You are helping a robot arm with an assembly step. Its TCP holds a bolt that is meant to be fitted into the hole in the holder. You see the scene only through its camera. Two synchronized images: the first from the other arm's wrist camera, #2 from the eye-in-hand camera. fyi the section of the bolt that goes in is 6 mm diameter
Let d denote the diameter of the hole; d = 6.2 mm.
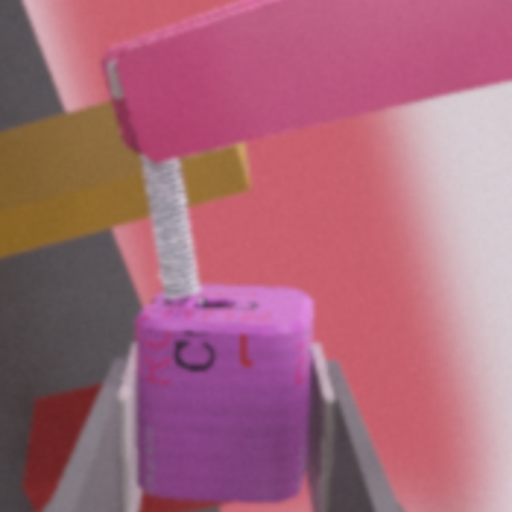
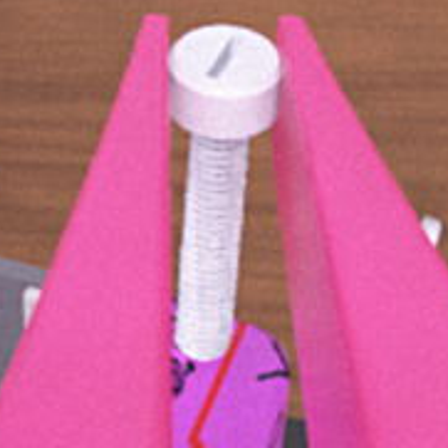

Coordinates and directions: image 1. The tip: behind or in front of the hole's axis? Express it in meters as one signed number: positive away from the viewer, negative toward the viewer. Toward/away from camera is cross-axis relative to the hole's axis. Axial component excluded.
0.0040

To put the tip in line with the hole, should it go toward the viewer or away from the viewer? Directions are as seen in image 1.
Toward

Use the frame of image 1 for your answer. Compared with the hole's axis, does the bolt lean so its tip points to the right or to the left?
Right

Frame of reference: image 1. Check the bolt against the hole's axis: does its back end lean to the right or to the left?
Left
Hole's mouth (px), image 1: (212, 303)
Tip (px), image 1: (181, 293)
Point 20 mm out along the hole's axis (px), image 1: (213, 171)
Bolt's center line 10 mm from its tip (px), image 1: (171, 230)
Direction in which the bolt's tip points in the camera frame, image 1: [0.15, 0.98, 0.13]
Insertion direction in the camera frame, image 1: [0.00, 0.99, 0.12]
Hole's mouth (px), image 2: (156, 374)
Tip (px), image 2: (203, 339)
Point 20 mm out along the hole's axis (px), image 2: (162, 248)
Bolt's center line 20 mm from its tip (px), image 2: (215, 192)
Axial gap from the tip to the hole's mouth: 0.0006 m
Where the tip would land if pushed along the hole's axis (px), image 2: (202, 343)
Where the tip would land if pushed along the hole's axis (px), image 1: (181, 297)

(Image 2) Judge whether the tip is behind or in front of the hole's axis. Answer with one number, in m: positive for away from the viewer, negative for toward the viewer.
0.0039
